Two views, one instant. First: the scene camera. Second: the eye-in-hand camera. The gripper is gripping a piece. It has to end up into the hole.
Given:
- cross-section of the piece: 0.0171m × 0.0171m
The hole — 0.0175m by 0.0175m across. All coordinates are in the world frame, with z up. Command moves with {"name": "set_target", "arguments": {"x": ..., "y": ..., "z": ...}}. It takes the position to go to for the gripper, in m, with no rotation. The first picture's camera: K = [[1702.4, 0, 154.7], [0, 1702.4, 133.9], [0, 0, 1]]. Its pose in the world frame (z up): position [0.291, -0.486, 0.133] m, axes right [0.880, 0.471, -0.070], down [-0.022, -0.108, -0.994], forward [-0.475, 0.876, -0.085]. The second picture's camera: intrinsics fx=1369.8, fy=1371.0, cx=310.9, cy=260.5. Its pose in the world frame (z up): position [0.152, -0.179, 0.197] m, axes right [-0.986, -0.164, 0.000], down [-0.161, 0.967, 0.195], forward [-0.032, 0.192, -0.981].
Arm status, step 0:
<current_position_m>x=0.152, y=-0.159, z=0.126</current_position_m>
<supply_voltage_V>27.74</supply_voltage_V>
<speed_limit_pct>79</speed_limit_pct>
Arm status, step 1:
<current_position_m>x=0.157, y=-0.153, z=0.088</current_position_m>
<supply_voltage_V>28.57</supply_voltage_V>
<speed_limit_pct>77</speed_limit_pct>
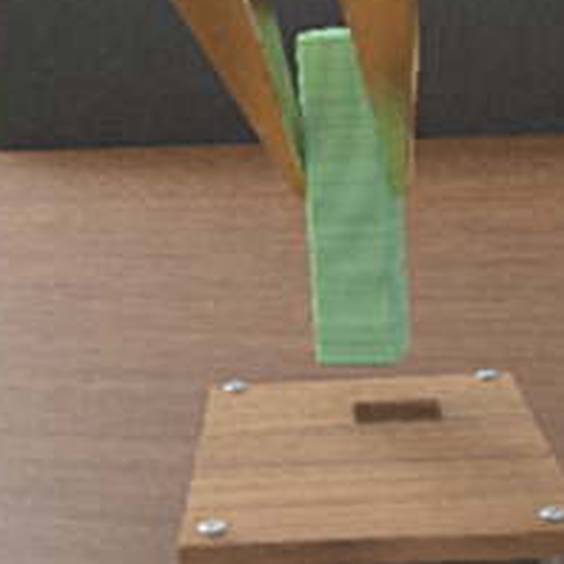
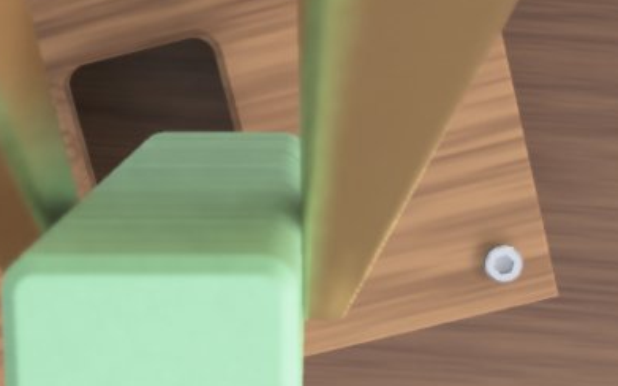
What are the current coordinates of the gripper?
x=0.157, y=-0.153, z=0.088
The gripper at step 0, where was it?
x=0.152, y=-0.159, z=0.126
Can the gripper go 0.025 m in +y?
{"name": "set_target", "arguments": {"x": 0.157, "y": -0.128, "z": 0.088}}
